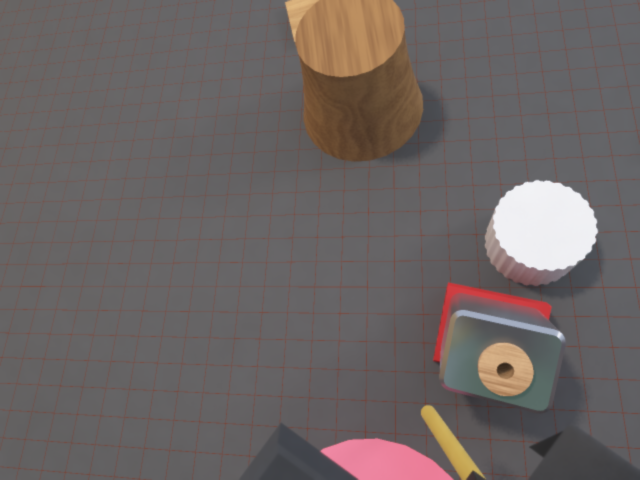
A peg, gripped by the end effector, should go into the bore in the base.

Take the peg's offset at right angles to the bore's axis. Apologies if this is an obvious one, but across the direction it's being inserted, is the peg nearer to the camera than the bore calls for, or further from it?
further
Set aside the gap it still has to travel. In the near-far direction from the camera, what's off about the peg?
It's too far from the camera.
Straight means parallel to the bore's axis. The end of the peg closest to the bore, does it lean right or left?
It leans left.
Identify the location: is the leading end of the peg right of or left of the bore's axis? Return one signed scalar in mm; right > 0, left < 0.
-28
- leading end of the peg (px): (428,412)
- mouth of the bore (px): (505,370)
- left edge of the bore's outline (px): (496,371)
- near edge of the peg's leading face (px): (427,405)
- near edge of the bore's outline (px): (504,362)
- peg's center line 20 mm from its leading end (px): (445,438)
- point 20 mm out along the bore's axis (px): (512,389)
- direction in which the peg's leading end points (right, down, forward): [-0.02, 0.00, 1.00]
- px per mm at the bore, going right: 2.8
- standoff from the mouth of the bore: 33 mm
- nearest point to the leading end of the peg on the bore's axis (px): (517,403)
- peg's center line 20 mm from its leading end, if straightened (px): (425,440)
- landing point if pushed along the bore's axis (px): (431,379)
